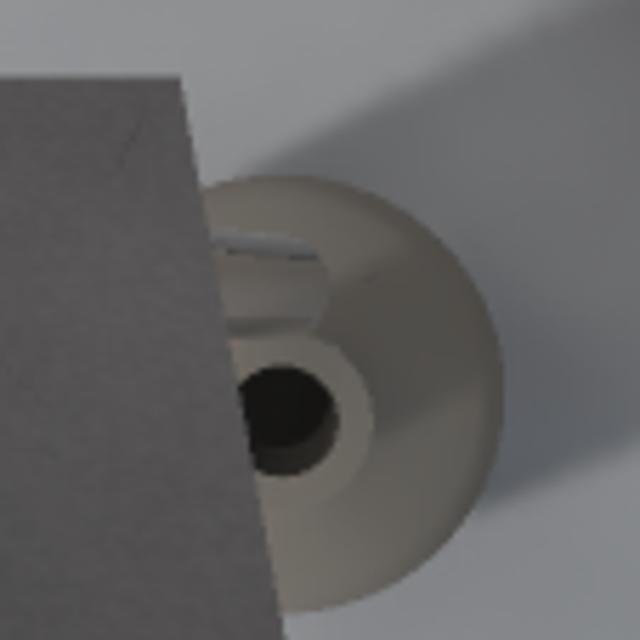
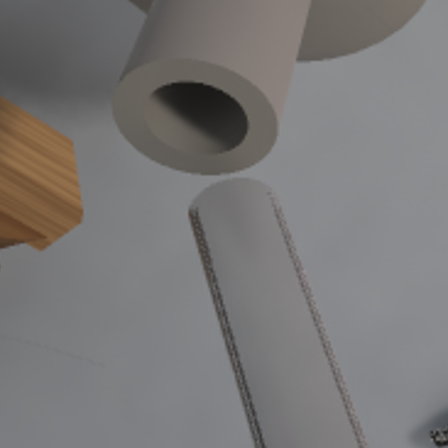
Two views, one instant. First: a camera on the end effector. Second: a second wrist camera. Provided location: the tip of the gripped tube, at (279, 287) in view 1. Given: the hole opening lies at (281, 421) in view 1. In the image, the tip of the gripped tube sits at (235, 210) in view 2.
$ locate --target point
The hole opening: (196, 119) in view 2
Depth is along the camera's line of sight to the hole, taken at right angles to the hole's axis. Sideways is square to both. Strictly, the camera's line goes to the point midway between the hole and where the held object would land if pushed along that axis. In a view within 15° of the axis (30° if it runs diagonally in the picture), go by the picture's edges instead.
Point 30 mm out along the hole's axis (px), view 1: (285, 451)
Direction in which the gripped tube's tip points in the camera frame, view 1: [0.51, 0.00, 0.86]
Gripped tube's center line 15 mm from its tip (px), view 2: (269, 314)
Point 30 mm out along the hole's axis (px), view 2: (111, 374)
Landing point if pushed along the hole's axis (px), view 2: (237, 200)
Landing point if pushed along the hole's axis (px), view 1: (279, 287)

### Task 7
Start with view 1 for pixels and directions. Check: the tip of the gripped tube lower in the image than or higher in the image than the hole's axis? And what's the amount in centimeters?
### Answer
1.02 cm higher

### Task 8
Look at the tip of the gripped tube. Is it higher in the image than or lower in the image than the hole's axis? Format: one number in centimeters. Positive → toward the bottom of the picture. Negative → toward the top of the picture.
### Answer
-1.02

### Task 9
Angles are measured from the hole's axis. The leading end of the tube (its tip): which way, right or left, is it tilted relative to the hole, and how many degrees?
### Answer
Right, 20°

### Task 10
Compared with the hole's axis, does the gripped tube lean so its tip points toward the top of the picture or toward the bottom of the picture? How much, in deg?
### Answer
2 deg down

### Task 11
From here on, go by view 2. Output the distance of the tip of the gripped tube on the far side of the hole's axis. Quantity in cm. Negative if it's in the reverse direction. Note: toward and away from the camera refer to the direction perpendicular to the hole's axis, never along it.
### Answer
+0.87

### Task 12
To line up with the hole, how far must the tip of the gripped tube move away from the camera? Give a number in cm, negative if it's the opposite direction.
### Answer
-0.87
